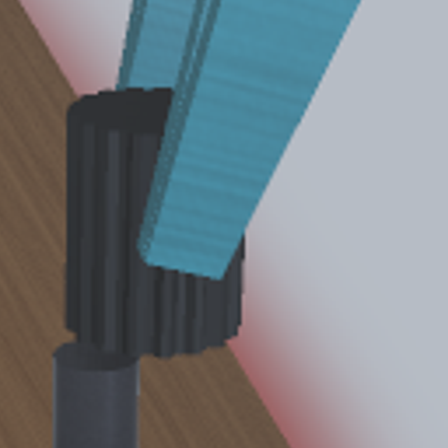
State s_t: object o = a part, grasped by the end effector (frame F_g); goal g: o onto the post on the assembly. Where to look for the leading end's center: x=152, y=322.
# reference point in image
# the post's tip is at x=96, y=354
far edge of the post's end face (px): x=97, y=338
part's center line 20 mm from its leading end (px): x=158, y=126
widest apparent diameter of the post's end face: 86 px
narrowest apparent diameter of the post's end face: 33 px
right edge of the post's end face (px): x=139, y=355
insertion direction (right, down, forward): [-0.04, 0.94, 0.33]
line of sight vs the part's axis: 67.3 deg
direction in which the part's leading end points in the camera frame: [-0.04, 0.93, 0.35]
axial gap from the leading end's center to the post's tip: 2.9 mm
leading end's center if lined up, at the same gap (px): x=97, y=327
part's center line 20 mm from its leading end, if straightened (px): x=157, y=125
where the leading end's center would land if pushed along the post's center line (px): x=152, y=350

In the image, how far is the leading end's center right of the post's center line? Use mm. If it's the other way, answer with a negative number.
5.4

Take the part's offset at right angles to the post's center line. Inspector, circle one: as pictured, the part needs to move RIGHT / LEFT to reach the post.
Left

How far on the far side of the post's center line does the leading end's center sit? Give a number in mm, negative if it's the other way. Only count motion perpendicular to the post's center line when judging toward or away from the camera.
1.4

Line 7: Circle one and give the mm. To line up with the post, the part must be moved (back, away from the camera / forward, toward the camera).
Forward, toward the camera, 1.4 mm
